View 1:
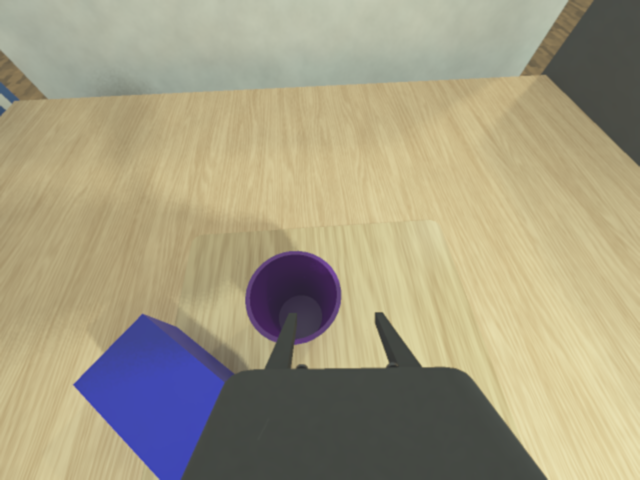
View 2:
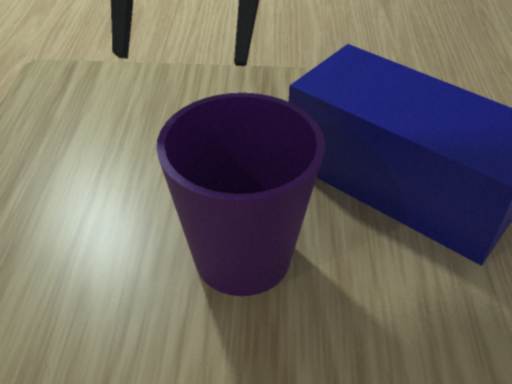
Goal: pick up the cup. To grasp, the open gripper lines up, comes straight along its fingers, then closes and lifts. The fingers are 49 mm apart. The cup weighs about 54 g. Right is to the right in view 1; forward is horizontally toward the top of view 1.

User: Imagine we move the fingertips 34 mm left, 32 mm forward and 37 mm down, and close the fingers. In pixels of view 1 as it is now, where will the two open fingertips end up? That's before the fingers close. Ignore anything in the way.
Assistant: (261, 288) and (320, 287)

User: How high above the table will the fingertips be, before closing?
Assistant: 66 mm

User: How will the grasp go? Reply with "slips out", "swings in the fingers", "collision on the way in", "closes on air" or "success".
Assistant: collision on the way in
